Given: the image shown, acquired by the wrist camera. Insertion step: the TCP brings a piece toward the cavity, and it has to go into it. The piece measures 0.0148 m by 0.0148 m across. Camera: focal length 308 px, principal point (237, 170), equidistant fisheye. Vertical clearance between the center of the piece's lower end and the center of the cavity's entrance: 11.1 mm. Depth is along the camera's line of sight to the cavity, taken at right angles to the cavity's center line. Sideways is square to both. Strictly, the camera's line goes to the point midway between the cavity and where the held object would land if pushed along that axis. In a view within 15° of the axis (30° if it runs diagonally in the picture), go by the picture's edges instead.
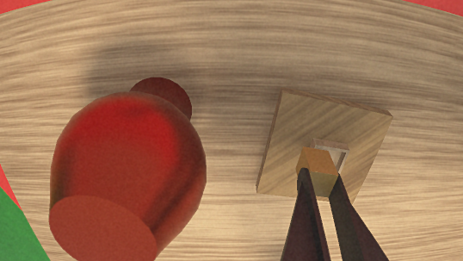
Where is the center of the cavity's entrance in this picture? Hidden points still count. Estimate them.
(327, 163)
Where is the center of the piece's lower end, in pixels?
(311, 159)
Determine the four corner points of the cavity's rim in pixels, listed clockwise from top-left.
(317, 147), (346, 152), (335, 177), (308, 173)
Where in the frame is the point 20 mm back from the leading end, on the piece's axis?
(319, 182)
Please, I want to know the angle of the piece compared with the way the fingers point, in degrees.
6 deg
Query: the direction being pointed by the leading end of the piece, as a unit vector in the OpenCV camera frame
[0.00, -0.60, 0.80]
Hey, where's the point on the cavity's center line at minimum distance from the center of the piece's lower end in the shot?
(331, 174)
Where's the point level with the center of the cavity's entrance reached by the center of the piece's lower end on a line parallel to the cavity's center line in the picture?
(307, 148)
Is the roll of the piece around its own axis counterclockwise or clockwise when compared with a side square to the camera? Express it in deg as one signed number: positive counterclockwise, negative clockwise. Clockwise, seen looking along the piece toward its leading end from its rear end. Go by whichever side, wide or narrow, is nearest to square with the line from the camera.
-33
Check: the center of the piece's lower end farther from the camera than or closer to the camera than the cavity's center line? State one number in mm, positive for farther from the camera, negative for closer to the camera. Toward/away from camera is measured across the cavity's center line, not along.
-15.2
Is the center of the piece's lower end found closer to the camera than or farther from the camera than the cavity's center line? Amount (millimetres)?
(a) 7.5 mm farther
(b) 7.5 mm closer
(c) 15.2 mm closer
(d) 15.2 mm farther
c
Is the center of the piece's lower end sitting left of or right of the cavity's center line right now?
left
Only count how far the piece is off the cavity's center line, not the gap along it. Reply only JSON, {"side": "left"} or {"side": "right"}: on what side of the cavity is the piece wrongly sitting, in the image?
{"side": "left"}
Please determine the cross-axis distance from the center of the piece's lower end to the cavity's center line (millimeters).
16.9 mm
